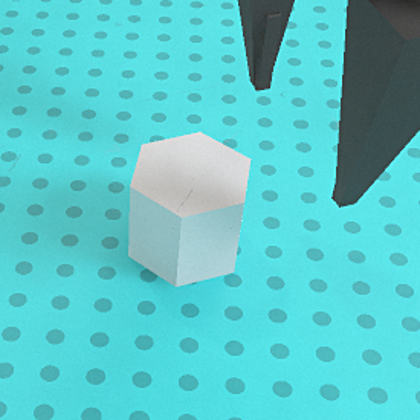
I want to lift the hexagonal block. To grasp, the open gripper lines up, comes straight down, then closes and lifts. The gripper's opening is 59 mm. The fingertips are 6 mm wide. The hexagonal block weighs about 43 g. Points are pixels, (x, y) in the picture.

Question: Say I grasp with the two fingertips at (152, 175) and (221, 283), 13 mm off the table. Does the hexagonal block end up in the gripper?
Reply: Yes.
